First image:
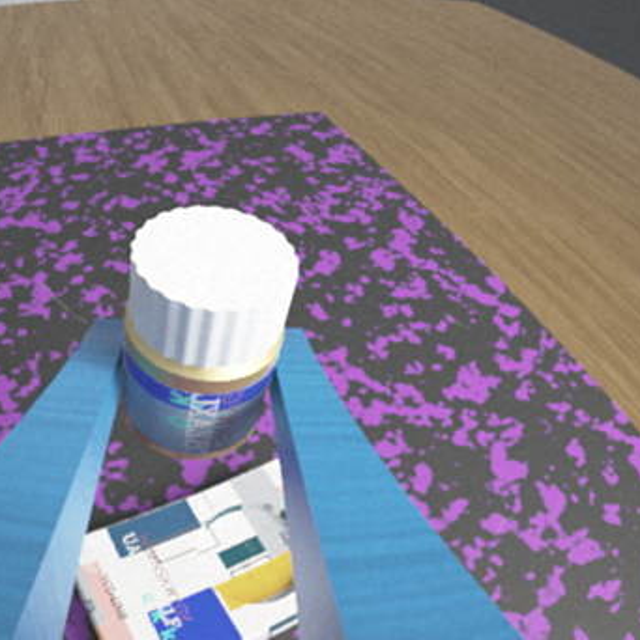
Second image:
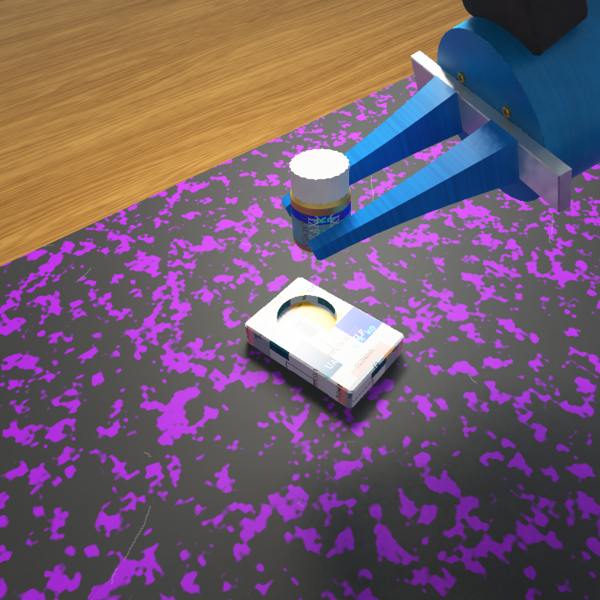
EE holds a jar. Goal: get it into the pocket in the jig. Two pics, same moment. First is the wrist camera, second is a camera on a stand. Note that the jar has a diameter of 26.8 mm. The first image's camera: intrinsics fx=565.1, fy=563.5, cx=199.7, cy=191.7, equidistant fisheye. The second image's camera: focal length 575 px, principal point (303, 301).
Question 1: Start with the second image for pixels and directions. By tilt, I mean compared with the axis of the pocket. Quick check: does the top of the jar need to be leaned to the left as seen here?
No.
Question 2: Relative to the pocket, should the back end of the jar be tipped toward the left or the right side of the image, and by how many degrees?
Toward the right side, 2 degrees
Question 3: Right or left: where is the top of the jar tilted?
left
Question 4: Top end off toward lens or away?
away
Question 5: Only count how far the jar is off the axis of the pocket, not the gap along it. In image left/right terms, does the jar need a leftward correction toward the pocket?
Yes
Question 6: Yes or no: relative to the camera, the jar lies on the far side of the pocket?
No
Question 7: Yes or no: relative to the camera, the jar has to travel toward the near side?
No
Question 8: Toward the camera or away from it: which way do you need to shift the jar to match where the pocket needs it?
Away
